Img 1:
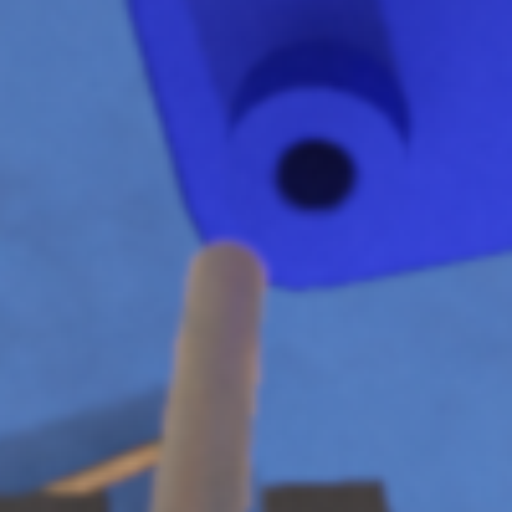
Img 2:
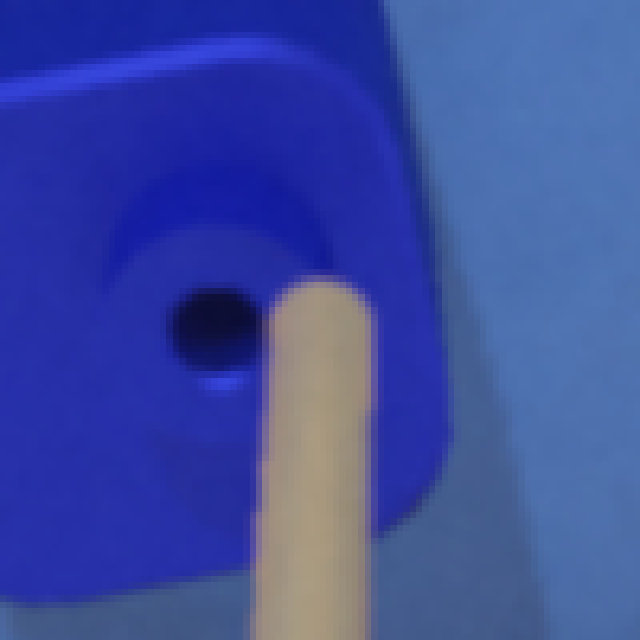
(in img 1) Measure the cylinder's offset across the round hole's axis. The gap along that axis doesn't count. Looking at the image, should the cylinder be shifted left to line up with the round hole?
No

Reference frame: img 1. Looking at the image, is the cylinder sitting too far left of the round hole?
Yes

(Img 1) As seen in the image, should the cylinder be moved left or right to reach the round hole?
Right

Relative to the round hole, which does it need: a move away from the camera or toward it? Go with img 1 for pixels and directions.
toward

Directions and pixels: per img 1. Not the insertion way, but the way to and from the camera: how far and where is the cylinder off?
7 mm too far from the camera

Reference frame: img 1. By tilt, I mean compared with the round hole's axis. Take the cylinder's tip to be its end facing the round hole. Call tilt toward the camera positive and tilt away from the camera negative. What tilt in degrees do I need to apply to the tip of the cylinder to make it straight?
+5.1°

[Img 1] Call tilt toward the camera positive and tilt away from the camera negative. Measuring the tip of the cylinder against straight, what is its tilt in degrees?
-5.1°
